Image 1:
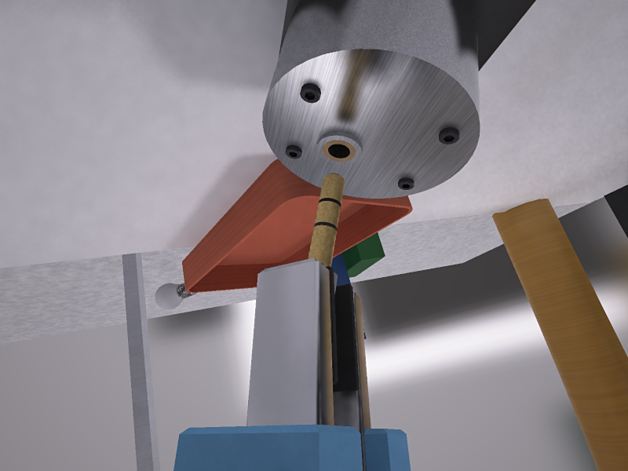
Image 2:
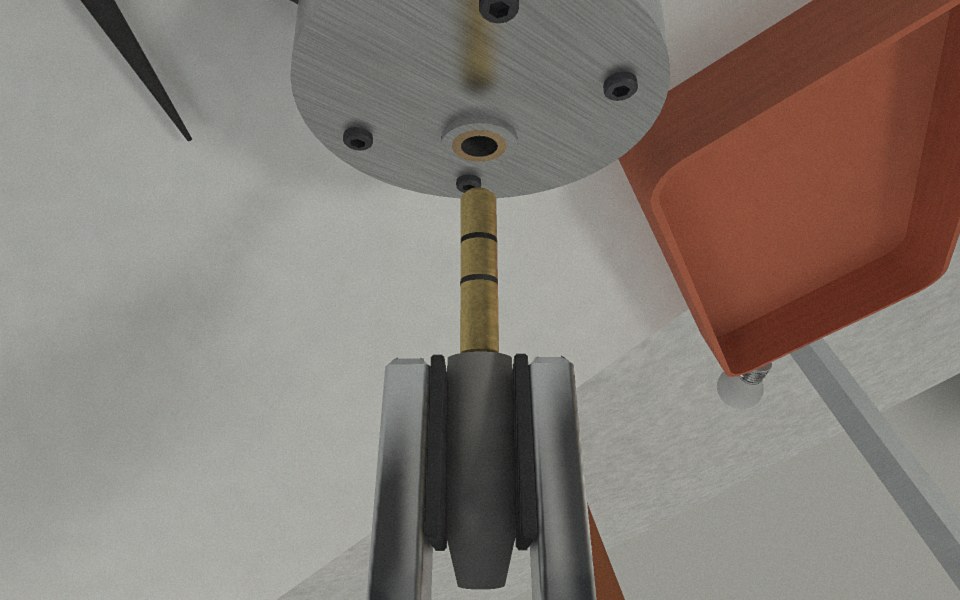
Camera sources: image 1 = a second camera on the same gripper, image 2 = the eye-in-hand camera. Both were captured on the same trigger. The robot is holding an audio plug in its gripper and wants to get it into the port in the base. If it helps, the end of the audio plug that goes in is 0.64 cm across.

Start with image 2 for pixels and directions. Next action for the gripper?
It's lined up and straight, so push it straight in.
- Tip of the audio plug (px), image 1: (334, 177)
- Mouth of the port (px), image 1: (339, 151)
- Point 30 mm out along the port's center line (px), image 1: (323, 239)
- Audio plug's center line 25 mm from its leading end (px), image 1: (320, 255)
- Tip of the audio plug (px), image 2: (478, 193)
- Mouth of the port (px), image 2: (479, 146)
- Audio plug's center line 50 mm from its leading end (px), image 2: (480, 489)
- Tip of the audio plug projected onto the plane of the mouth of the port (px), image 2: (478, 146)
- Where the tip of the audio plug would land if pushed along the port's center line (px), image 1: (339, 150)
